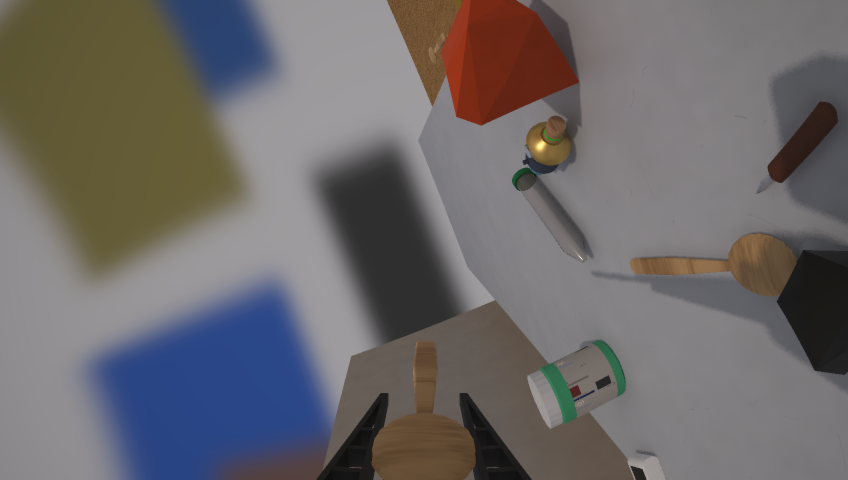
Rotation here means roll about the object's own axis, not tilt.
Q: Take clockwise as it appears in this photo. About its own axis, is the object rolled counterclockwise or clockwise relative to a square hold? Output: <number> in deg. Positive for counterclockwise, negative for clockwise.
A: 0
